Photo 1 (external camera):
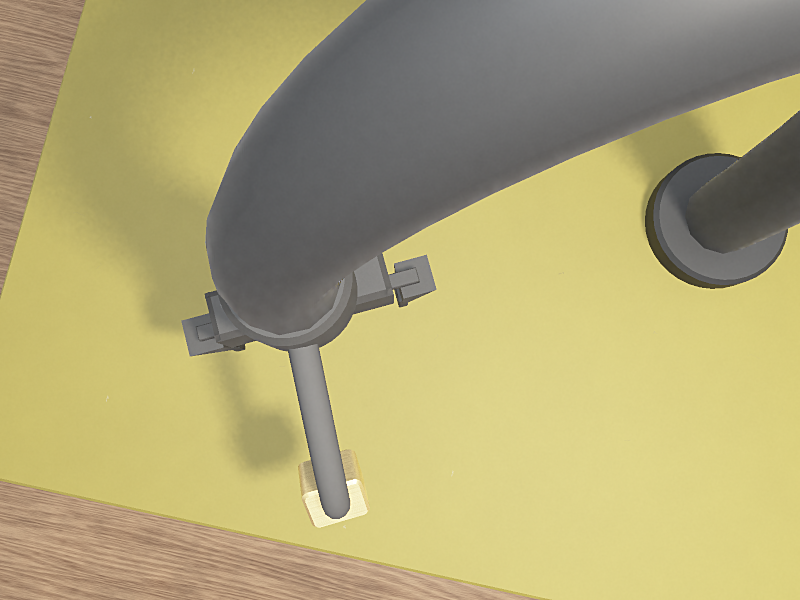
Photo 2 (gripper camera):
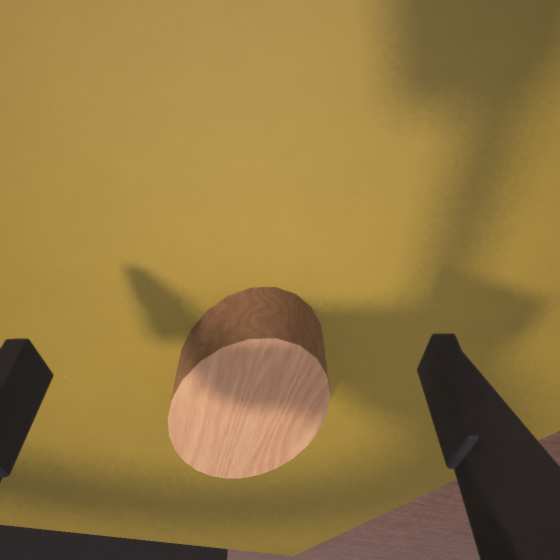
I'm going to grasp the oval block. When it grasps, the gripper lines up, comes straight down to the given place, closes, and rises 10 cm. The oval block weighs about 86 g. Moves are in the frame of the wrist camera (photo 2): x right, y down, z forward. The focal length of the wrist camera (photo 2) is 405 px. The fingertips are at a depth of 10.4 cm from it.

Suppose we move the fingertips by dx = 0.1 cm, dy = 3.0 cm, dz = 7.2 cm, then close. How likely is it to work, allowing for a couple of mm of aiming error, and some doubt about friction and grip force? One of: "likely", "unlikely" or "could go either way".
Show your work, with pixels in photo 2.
Open fingertips: (142, 396) and (366, 392)
Their height above the table: 1.3 cm
Way in: clear.
The fingers overlap it by 1.1 cm from their tips.
Width at the pads: 6.5 cm
Once gripped, the pads press on it head-on.
Weight: about 86 g
Center of mass: (246, 400), 0.7 cm horizontally from the middle of where it's gripped
The pads can hold that.
Answer: likely

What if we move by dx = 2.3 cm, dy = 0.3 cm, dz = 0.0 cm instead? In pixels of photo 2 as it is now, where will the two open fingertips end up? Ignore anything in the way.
(132, 367) and (510, 362)

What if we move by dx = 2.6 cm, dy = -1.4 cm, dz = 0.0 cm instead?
(146, 302) and (524, 297)

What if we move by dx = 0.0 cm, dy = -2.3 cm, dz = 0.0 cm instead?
(43, 265) and (423, 261)

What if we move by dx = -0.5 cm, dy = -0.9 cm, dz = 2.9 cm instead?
(79, 313) and (377, 310)

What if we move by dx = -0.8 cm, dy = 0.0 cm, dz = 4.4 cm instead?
(91, 334) and (358, 330)
